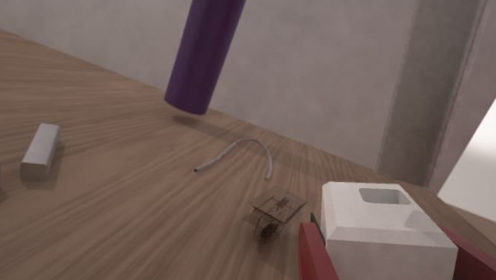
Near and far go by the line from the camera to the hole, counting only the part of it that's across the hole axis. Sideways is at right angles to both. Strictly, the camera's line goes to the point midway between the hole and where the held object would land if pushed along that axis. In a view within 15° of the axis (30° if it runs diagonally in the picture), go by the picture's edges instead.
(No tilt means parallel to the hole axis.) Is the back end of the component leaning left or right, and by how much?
Right, 8°
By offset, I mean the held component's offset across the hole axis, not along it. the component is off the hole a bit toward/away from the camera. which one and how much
toward, 14.6 mm
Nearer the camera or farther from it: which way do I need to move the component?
Farther from it.
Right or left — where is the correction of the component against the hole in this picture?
Left
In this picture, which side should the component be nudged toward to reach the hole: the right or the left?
It should be nudged toward the left.
